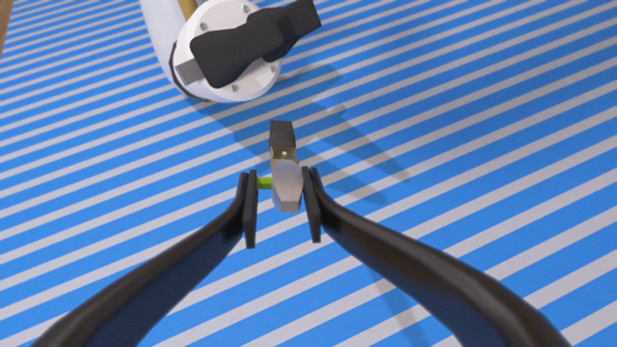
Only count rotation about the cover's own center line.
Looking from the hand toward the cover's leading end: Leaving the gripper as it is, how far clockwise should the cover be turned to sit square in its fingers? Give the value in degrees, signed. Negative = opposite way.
-6
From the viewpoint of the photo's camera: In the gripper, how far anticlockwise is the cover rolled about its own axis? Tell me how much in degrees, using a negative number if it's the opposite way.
-6
